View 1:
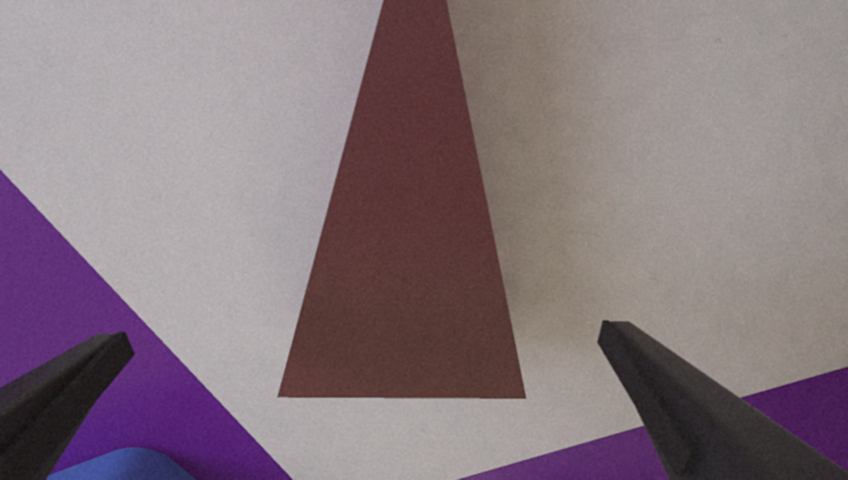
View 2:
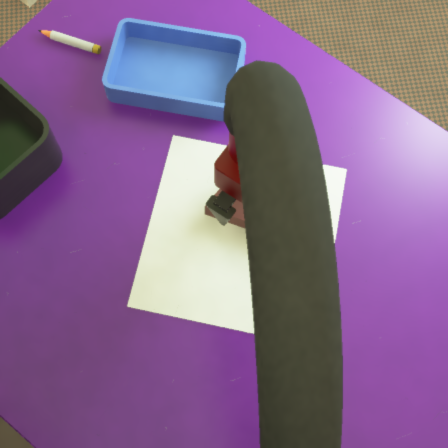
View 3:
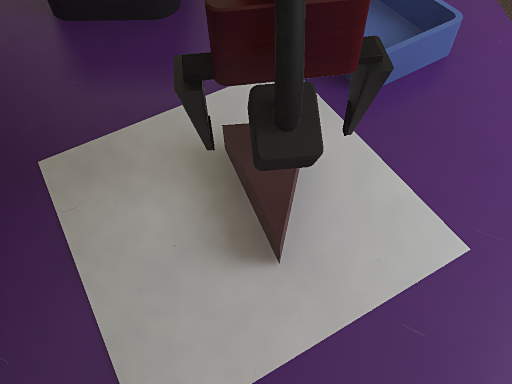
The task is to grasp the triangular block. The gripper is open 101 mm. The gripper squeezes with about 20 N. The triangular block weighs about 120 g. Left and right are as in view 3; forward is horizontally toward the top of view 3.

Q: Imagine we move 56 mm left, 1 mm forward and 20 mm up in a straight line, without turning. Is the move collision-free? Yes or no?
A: Yes
